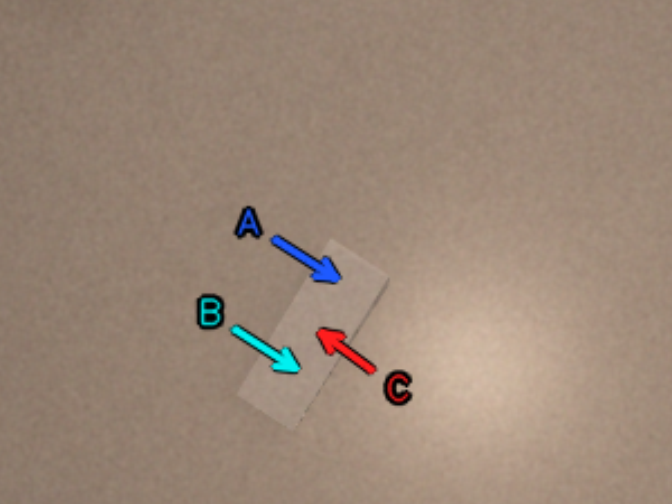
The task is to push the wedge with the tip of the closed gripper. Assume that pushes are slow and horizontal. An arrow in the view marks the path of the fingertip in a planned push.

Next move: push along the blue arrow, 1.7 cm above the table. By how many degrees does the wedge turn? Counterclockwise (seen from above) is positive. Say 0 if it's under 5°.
-17
